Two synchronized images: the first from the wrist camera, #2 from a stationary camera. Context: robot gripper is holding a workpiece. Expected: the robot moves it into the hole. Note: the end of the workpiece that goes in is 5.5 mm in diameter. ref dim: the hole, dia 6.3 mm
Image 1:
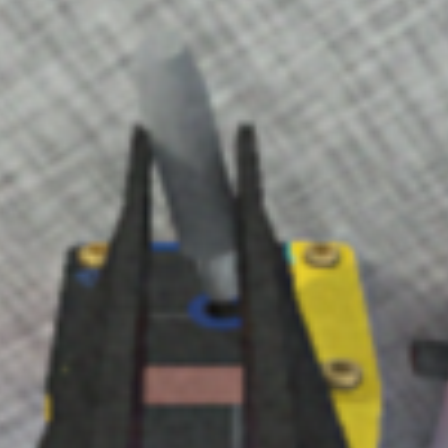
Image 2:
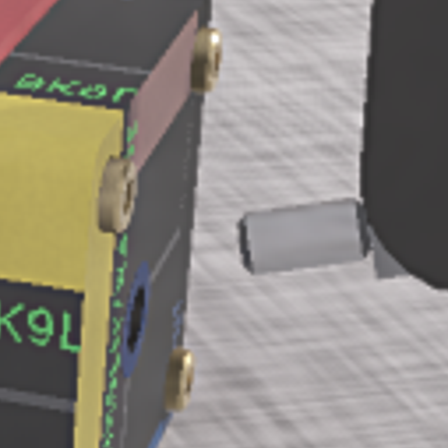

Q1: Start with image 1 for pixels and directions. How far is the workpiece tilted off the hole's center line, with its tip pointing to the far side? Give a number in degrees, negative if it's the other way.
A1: +14

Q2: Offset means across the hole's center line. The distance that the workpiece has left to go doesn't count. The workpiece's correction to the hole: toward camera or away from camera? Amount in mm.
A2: Away from camera, 8.5 mm.

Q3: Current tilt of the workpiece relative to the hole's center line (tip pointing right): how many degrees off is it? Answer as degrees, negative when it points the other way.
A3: +11

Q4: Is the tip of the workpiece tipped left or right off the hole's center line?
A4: Right
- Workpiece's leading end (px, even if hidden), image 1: [224, 291]
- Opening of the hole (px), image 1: [222, 309]
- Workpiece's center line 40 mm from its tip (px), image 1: [166, 73]
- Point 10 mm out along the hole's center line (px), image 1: [223, 253]
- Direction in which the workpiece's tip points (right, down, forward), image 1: [0.19, 0.73, 0.66]
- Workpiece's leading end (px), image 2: [240, 245]
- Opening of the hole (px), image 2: [135, 319]
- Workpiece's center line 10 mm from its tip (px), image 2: [356, 229]
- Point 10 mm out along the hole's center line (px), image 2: [247, 338]
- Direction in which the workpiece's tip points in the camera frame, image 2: [-0.98, 0.15, 0.15]
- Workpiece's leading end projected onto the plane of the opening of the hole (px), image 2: [142, 230]
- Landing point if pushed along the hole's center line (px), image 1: [223, 341]

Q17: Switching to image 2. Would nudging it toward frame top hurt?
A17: Yes

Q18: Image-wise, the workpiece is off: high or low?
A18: High

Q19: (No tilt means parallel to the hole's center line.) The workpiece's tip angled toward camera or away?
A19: toward

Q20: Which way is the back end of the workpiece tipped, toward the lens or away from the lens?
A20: Away from the lens
